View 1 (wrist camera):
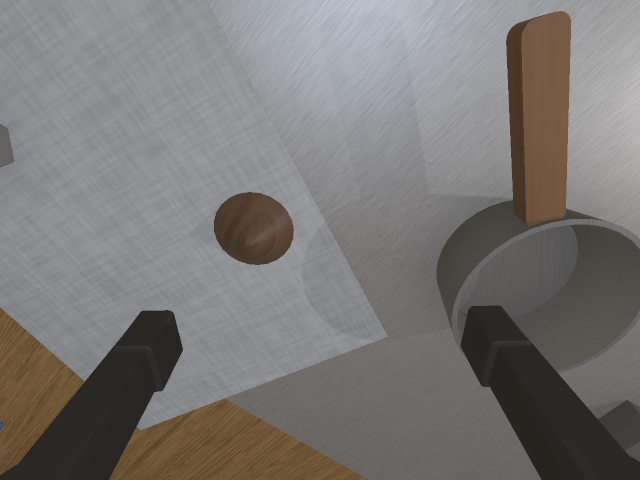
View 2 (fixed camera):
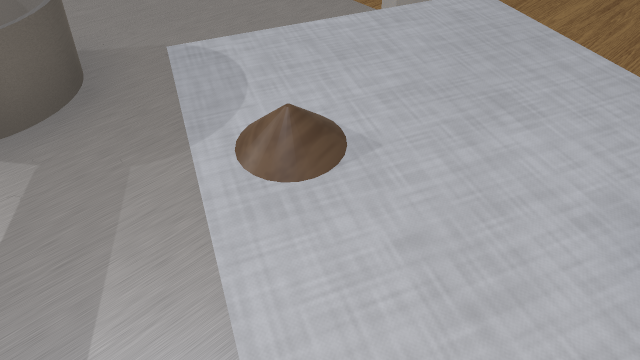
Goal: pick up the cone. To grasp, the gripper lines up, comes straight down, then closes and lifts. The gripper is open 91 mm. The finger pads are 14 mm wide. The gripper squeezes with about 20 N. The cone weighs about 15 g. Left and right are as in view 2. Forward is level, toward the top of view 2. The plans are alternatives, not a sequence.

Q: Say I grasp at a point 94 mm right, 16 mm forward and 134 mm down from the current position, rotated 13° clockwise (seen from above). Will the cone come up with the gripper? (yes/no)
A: no

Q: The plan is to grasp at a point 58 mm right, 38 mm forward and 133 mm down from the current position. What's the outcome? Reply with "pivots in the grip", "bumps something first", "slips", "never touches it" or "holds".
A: slips

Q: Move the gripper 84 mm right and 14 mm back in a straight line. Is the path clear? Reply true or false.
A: true
